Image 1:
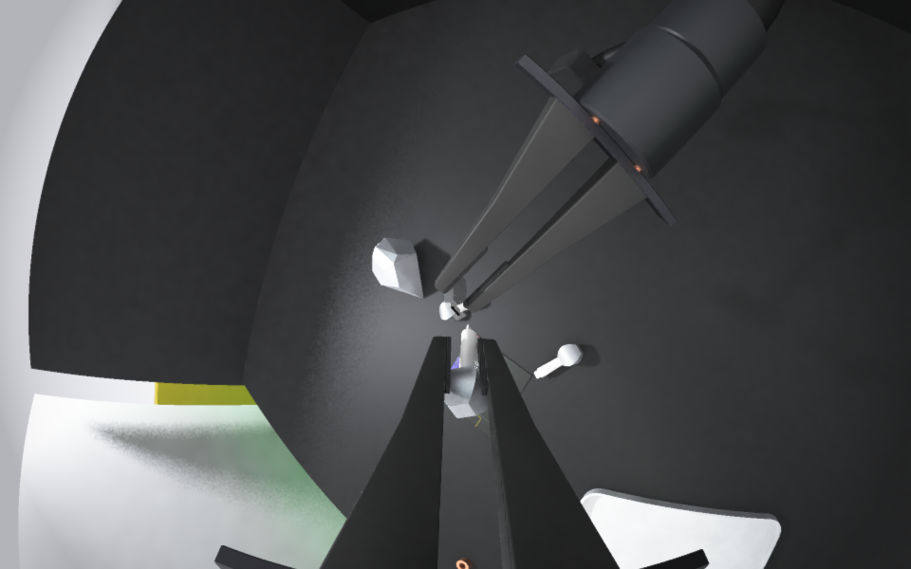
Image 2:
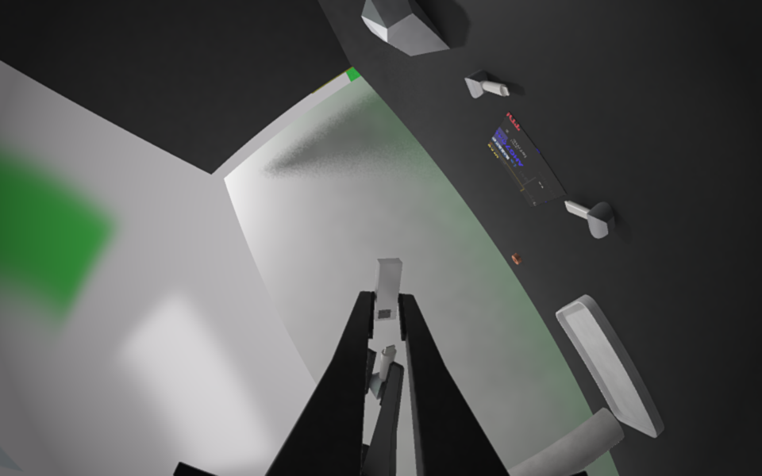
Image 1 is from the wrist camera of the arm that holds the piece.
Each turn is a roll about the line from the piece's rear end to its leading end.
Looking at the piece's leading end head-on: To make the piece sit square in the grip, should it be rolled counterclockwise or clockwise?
counterclockwise
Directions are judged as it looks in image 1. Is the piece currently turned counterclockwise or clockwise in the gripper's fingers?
counterclockwise
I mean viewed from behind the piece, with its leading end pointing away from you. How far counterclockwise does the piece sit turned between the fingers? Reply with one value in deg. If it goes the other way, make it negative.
26
